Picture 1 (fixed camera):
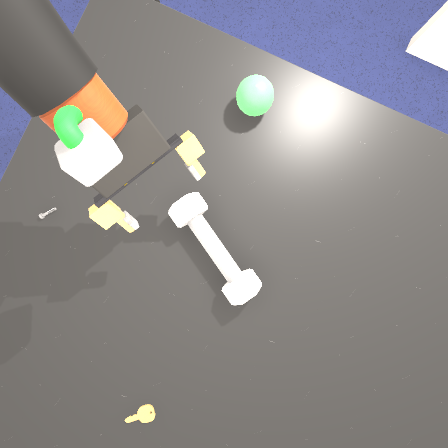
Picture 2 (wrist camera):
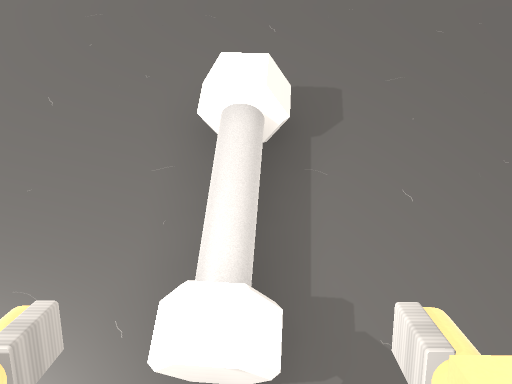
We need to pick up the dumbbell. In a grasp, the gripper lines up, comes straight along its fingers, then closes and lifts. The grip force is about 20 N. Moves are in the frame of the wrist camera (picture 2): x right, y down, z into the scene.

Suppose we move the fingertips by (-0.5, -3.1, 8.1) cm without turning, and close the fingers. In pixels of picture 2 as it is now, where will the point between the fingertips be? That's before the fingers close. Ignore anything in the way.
(227, 197)

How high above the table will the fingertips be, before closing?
3.5 cm

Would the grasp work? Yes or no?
No
